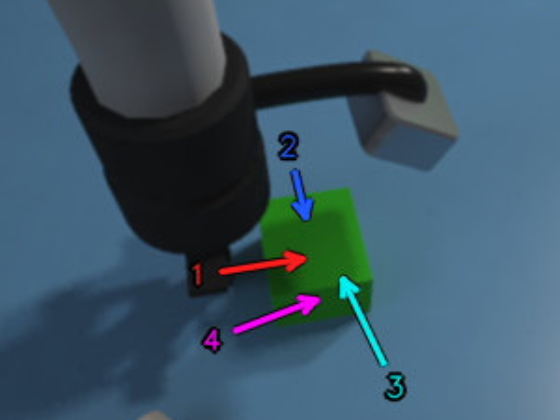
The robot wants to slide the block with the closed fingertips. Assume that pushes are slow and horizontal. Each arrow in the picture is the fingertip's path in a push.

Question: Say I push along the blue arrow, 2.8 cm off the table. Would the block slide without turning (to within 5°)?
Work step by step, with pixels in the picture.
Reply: The push goes from (295, 172) to (305, 217).
In the picture, it goes mostly down.
The center of mass is at (313, 256). Projected to the push's height, it's at (312, 246).
The push's line passes through the center of mass.
Pushing down, through the center of mass, slides it with almost no turn.
Answer: Yes.
